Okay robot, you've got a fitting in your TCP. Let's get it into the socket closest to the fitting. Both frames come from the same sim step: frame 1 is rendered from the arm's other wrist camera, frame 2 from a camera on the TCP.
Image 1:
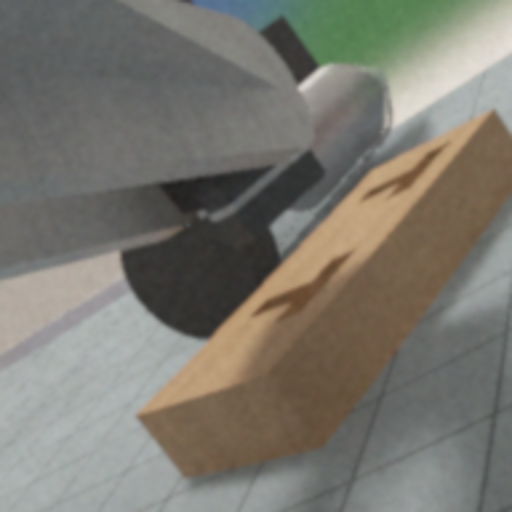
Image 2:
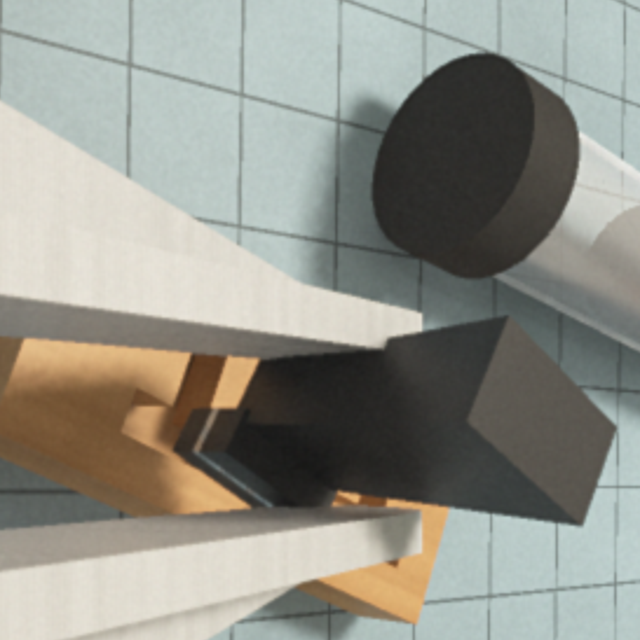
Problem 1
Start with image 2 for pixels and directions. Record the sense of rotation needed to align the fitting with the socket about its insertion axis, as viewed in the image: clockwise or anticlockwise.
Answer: anticlockwise
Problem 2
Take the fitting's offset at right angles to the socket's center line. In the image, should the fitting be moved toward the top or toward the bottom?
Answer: Top
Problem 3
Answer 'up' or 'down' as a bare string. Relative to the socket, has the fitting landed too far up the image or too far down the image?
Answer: down
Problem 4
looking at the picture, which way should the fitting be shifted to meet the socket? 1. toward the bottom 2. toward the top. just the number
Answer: 2
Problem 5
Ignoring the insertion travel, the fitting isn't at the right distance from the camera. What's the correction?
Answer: Move it farther from the camera.
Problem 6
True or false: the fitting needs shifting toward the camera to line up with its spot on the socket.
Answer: False
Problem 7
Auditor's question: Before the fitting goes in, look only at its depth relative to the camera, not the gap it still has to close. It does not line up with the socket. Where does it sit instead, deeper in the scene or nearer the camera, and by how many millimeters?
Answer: Nearer the camera, 1.7 mm
